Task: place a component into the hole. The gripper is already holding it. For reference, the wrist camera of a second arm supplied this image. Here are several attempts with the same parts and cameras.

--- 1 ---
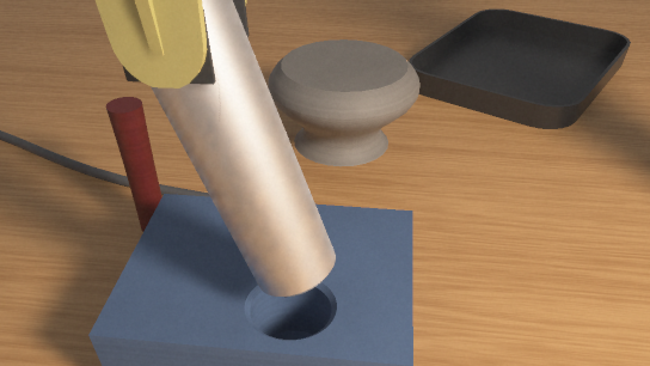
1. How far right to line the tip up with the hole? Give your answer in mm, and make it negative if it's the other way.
-3.2

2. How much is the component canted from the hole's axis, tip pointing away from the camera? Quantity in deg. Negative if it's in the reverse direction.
-5

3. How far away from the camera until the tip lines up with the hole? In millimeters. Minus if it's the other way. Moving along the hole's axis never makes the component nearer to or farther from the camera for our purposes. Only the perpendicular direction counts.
-0.6

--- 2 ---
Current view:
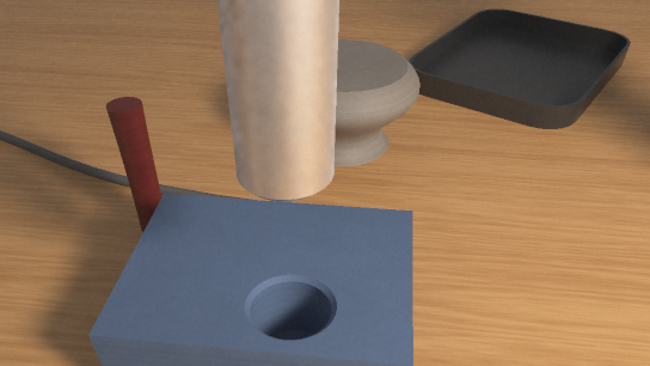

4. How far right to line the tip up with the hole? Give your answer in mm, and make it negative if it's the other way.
0.0

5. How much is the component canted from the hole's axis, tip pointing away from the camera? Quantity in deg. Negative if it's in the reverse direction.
0

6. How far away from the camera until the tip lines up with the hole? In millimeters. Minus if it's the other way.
0.0

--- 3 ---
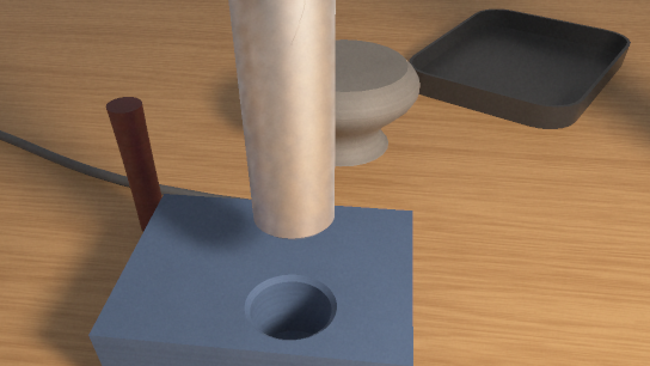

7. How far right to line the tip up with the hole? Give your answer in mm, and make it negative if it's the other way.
-2.4

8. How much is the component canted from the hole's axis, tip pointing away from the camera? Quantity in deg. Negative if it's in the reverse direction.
-3

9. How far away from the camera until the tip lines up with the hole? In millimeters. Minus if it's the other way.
-17.5

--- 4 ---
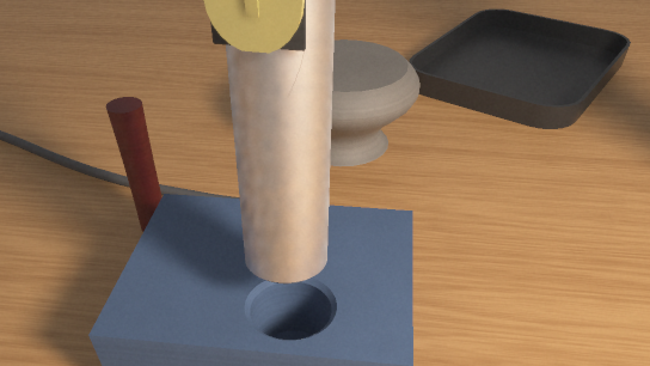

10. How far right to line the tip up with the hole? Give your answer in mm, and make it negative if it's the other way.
0.9

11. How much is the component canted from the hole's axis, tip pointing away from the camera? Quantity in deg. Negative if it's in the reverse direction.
-4

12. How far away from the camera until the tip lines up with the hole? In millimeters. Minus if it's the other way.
-4.7

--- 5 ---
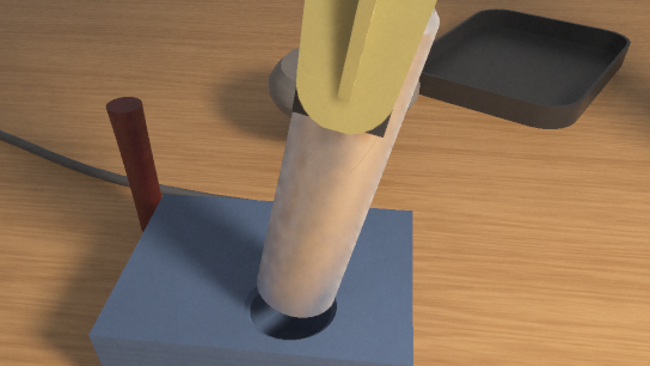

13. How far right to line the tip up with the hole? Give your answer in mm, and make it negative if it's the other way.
-2.0

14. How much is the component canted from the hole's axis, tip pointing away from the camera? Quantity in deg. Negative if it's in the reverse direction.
4

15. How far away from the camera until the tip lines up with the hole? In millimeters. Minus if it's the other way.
-1.5

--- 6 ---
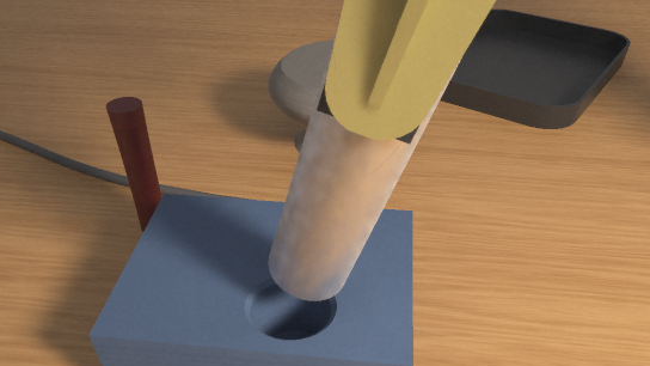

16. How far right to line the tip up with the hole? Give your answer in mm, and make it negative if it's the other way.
-6.3

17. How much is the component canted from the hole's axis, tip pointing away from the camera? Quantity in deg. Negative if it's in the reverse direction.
12

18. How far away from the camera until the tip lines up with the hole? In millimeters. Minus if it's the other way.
-5.8

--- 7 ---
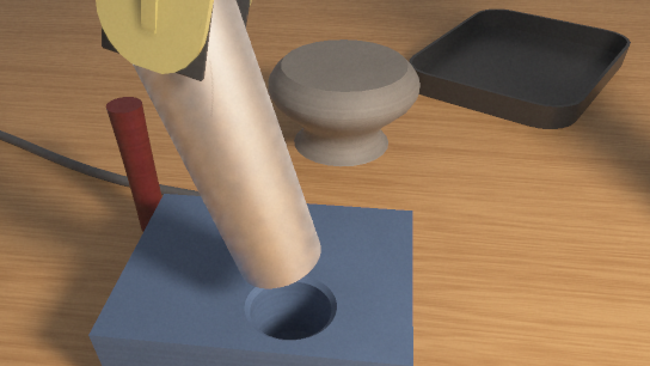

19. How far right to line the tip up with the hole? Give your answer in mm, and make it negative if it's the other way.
2.5

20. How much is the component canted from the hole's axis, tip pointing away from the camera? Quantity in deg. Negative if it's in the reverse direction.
2

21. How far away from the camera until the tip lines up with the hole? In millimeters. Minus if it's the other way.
-0.6
